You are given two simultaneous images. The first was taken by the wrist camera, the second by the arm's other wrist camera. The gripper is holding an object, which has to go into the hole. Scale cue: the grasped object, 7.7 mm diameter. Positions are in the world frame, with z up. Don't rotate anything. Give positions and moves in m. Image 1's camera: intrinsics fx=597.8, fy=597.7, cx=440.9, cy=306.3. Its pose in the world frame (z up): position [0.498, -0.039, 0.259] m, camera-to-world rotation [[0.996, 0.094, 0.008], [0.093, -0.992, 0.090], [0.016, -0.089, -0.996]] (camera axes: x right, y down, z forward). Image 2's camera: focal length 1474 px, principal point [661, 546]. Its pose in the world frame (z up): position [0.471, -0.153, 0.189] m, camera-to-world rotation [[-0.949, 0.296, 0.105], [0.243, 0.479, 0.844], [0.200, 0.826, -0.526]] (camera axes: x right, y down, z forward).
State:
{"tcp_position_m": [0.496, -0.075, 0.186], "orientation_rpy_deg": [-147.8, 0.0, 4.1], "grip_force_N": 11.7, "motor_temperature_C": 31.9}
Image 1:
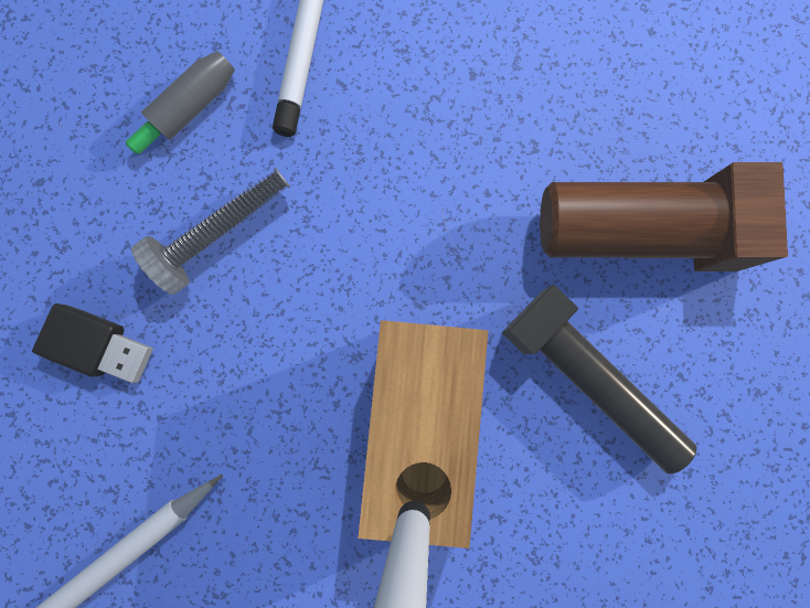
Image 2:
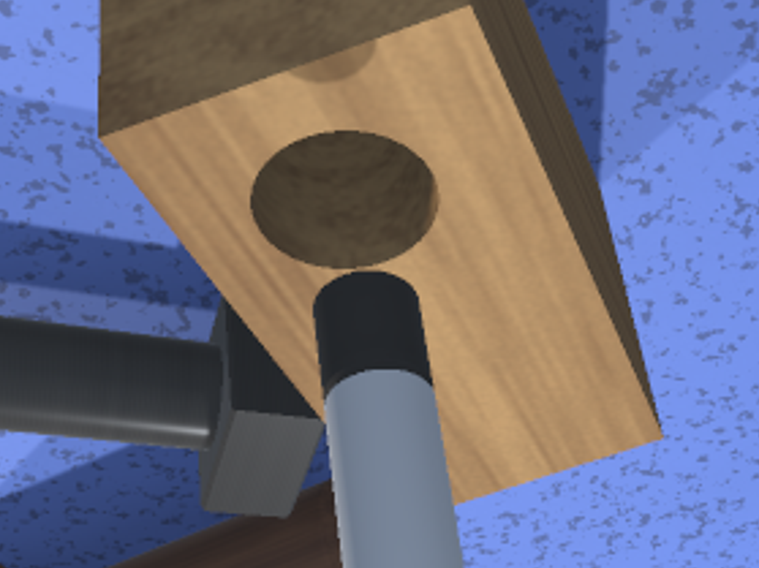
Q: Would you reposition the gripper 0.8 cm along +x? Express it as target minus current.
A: [0.008, 0.000, 0.000]

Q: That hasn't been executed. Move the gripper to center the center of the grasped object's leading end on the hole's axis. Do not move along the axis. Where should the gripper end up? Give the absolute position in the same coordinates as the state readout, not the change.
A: [0.498, -0.072, 0.186]
